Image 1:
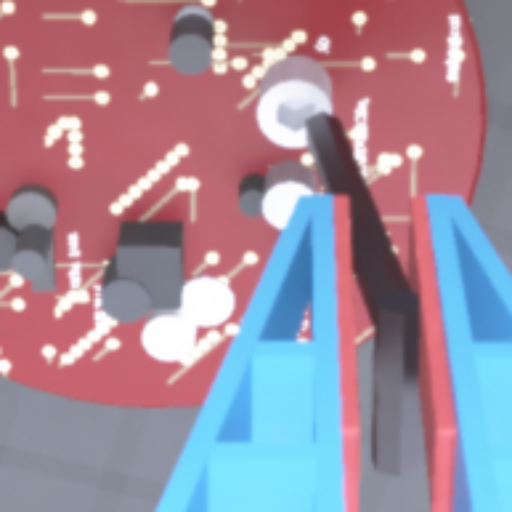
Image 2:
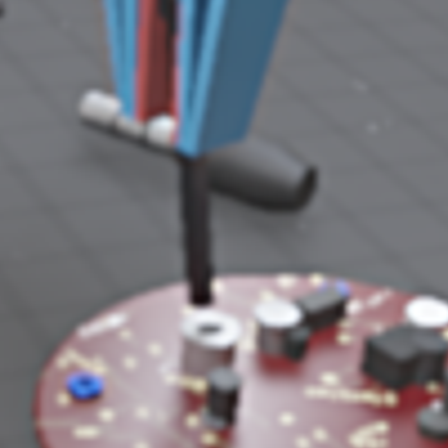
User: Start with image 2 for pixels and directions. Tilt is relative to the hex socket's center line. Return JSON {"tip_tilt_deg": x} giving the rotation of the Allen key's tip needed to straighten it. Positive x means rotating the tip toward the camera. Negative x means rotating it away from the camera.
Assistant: {"tip_tilt_deg": -4}
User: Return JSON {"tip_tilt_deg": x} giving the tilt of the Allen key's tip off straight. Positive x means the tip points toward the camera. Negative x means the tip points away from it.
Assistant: {"tip_tilt_deg": 4}
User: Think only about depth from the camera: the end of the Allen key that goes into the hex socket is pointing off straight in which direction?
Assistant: Toward the camera
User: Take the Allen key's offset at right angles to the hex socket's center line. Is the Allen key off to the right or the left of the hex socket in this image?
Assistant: The left
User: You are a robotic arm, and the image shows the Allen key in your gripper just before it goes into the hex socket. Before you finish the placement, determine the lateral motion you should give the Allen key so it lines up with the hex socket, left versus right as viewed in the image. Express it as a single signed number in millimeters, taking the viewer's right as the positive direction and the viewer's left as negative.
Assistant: +1.8 mm
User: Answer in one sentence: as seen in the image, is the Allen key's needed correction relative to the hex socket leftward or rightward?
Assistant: Its needed correction is rightward.
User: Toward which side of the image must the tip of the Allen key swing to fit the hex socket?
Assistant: Left
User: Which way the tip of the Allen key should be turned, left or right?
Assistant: It should be turned to the left.
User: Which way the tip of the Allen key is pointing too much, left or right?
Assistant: It points too much to the right.
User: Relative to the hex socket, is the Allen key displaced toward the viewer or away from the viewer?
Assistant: Away from the viewer
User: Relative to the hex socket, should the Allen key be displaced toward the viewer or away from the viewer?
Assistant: Toward the viewer
